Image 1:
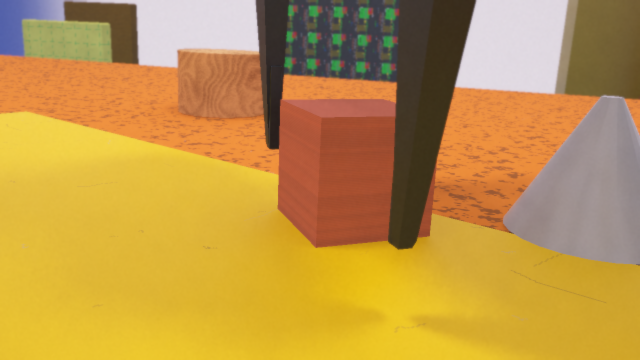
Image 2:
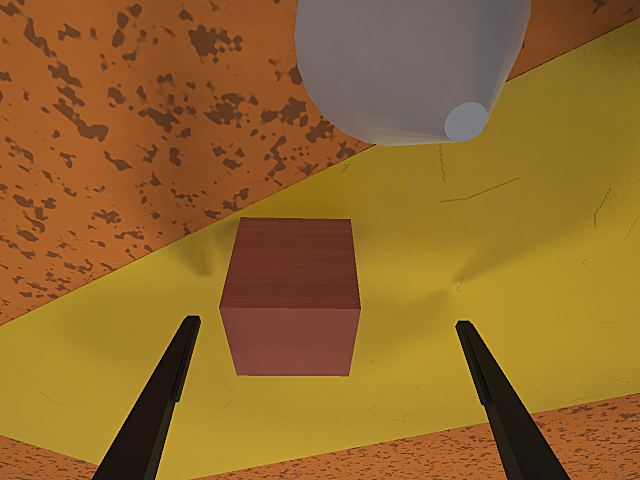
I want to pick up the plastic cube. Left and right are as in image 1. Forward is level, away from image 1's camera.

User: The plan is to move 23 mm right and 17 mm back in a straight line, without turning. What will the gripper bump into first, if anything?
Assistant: The plastic cube
